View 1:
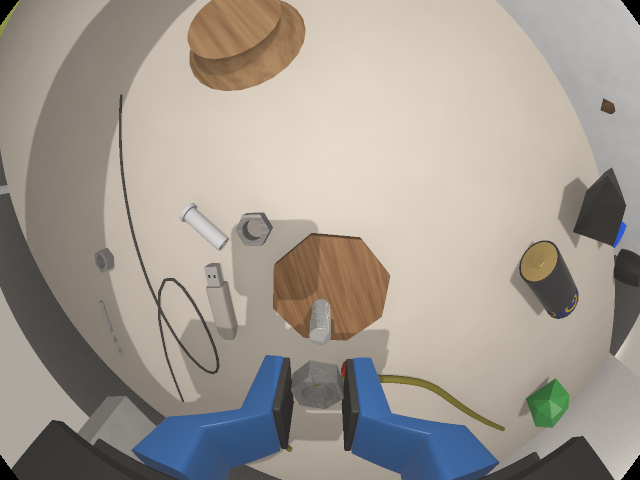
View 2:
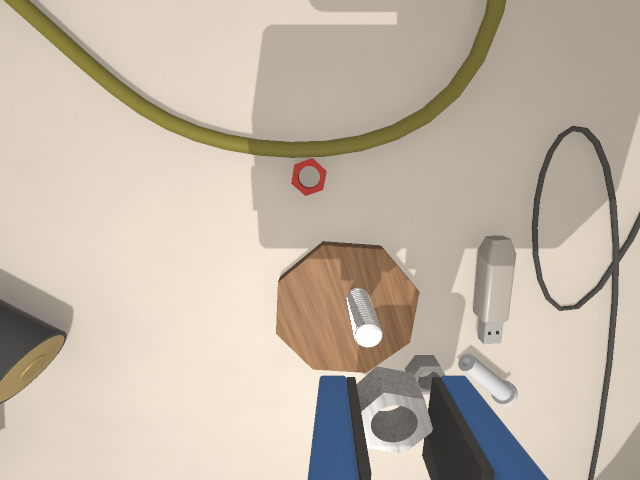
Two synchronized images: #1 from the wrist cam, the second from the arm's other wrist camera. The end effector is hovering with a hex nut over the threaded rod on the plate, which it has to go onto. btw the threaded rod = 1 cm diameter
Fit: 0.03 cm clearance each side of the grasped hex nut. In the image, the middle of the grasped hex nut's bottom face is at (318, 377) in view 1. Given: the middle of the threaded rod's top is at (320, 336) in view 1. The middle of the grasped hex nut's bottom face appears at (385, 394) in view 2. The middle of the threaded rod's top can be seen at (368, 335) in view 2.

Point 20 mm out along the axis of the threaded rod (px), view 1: (318, 367)
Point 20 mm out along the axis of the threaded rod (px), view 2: (381, 379)
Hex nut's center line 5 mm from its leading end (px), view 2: (390, 411)
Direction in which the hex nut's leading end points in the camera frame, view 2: [0.00, -0.27, 0.96]
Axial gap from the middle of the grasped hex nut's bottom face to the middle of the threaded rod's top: 25.4 mm
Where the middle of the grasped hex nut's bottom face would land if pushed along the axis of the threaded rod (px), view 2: (368, 335)
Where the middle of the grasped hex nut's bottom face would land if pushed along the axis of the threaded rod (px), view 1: (320, 336)

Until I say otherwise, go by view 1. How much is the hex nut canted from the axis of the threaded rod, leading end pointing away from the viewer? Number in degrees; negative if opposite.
0
